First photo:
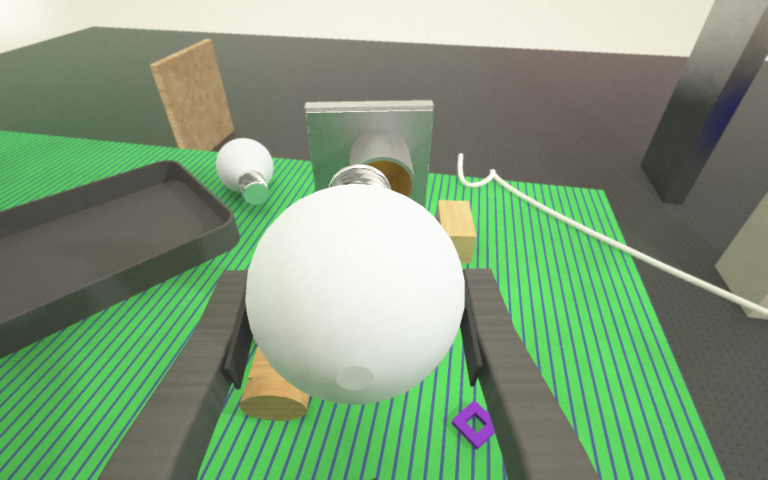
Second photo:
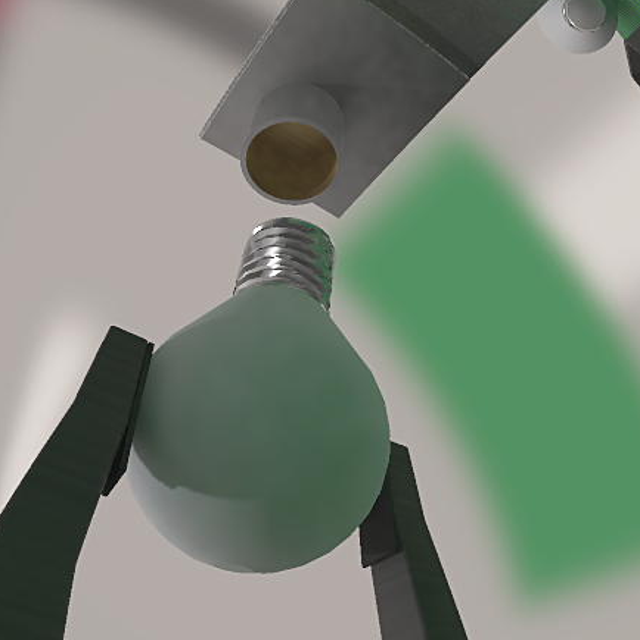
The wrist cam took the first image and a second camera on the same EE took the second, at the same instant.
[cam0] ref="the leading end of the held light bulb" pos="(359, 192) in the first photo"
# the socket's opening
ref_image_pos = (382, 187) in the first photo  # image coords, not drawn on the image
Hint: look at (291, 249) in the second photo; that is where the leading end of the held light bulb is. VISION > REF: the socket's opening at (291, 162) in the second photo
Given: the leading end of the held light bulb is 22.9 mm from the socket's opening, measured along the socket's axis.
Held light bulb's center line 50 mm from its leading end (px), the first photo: (357, 269)
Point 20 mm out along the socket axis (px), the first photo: (384, 212)
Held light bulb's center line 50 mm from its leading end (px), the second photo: (262, 402)
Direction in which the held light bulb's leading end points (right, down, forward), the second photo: [0.12, -0.81, 0.57]
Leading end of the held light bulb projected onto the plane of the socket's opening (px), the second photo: (297, 205)
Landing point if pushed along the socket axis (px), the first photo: (359, 165)
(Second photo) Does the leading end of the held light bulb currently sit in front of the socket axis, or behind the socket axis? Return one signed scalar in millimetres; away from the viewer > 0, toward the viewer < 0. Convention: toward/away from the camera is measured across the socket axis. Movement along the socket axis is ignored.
14.9
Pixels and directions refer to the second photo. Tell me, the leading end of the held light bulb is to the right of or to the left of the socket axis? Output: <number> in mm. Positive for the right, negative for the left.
3.9
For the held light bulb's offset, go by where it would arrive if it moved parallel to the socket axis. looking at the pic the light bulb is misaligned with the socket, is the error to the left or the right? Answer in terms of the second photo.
to the right
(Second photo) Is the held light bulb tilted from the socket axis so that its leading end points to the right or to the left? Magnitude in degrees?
Right, 1.9°
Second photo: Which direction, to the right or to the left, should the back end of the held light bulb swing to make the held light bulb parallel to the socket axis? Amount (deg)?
Right, 1.9°
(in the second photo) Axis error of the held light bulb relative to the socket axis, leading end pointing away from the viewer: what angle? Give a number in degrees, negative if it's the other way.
-5.8
